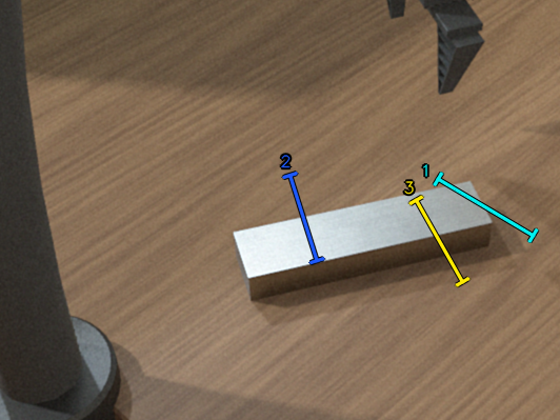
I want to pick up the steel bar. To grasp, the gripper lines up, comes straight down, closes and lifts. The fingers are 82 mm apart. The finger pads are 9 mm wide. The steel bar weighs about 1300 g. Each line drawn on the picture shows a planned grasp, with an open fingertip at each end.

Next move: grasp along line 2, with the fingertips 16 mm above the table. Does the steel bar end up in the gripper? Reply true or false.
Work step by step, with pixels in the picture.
Open fingertips: (290, 175) and (316, 260)
Way in: a finger hits the steel bar at (323, 251).
Answer: false
